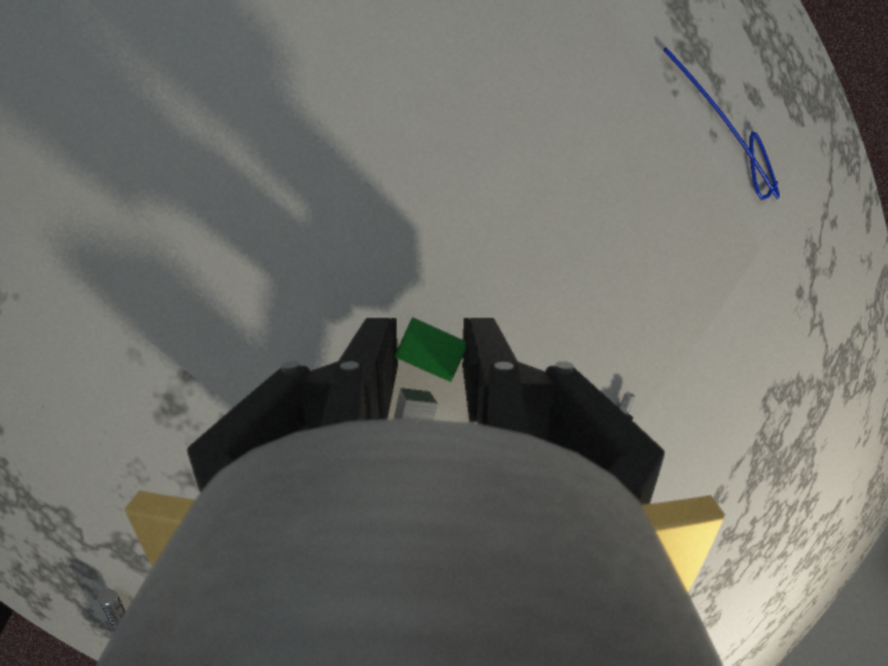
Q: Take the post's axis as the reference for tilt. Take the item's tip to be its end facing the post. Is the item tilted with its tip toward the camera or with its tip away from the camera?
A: It's tilted 15° with its tip toward the camera.

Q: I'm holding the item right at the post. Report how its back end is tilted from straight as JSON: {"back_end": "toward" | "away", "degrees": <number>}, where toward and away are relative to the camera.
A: {"back_end": "away", "degrees": 15}

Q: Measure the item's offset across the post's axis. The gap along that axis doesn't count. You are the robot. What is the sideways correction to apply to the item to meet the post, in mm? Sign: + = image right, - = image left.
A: +1.2 mm

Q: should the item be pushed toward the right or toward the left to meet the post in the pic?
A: toward the right

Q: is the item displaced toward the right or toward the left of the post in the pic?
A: toward the left

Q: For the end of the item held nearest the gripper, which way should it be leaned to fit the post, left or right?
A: left

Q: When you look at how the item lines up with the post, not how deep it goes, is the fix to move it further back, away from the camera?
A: No

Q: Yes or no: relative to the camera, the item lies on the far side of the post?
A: Yes

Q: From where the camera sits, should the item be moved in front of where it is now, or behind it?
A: in front
